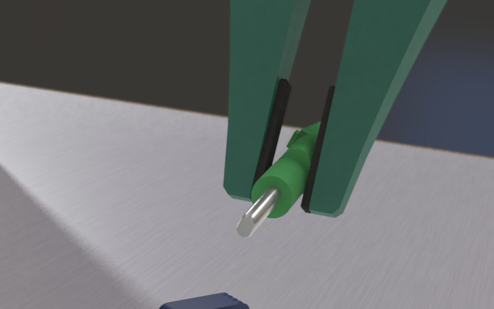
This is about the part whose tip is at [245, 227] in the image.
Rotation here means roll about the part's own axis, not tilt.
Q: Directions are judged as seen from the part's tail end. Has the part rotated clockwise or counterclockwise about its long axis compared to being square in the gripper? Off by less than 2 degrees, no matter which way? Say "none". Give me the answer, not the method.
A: counterclockwise
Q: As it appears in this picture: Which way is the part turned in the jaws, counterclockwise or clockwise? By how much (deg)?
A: clockwise, 25 degrees
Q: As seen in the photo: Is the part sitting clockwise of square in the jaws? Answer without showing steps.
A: yes
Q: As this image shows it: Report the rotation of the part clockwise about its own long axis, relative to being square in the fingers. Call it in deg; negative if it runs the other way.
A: 25
